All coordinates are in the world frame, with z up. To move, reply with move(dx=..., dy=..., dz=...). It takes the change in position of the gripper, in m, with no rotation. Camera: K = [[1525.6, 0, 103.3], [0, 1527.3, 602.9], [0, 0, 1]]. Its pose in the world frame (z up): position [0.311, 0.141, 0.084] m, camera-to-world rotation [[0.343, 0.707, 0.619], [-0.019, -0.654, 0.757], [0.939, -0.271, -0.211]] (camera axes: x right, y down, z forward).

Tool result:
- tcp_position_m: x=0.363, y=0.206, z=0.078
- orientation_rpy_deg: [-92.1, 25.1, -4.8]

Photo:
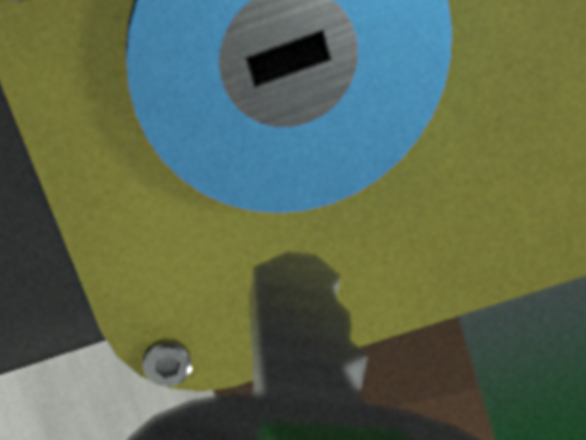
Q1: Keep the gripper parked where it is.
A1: move(dx=0.000, dy=0.000, dz=0.000)
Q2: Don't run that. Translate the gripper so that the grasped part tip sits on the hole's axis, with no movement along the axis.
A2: move(dx=0.000, dy=0.000, dz=0.003)
